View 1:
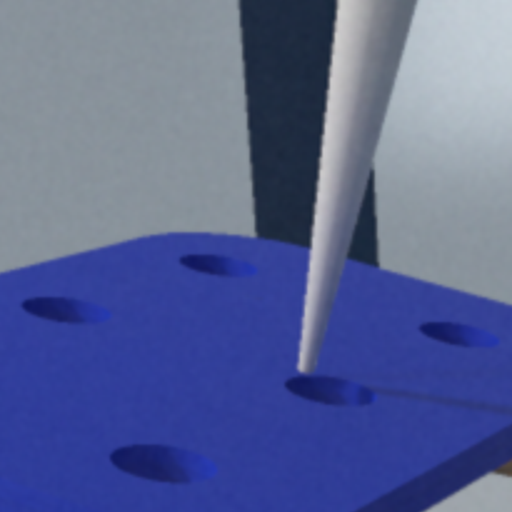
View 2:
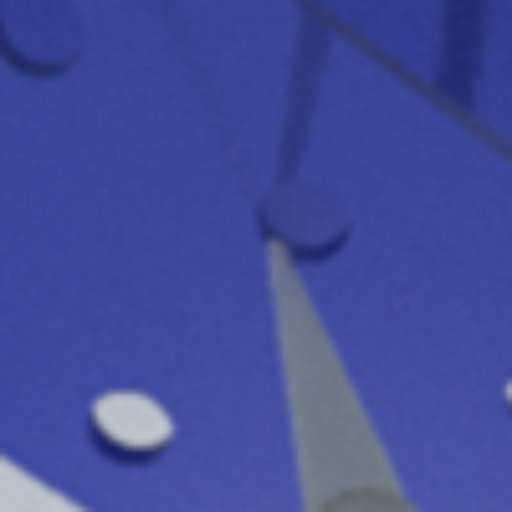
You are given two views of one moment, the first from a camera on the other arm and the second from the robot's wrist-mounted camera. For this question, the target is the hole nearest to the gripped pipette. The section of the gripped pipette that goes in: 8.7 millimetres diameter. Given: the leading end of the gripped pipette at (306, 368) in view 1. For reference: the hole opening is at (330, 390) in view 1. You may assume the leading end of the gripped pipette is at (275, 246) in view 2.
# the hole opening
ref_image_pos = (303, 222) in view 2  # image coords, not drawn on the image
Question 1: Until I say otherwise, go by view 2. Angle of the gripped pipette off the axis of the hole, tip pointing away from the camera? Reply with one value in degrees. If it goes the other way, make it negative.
3

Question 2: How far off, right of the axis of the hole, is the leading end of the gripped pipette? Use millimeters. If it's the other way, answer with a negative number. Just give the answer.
-2.2

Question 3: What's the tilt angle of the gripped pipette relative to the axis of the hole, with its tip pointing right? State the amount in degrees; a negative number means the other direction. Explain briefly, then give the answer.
Tip at (275, 246)
30 mm back along its center line: (320, 395)
If it were straight, that would be at (236, 394)
The difference has a component of 82.3 px right
At about 11.09 px/mm, that's 82.3 / 11.09 = 7.4 mm
Its rear end leans asin(7.4 / 30) = 14° that way, so its tip points left
Answer: -14

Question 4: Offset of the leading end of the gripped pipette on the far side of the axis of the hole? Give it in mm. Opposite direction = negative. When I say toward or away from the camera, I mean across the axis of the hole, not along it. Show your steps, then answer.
View 2: tip at (275, 246), hole at (303, 222)
View 1: tip at (306, 368), hole at (330, 390)
Let g be the gap along the axis, d the offset away from view 2's camera, and s the offset to the right in view 2
s ≈ -2.2 mm
In view 2 it looks 3.1 mm out along the axis: 0.44 g + 0.9 d + 0.01 s = 3.1
In view 1 it looks 1.8 mm out along the axis: 0.96 g + 0.01 d - 0.29 s = 1.8
Solving: g = 1.2 mm, d = 2.9 mm
Answer: 2.9
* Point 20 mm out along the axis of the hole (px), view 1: (359, 202)
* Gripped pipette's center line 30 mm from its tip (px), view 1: (357, 106)
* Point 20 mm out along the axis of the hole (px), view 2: (281, 313)
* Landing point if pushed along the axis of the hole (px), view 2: (276, 241)
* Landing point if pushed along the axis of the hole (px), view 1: (305, 379)

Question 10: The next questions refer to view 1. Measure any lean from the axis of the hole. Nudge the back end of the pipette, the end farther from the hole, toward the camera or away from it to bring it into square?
Away from it
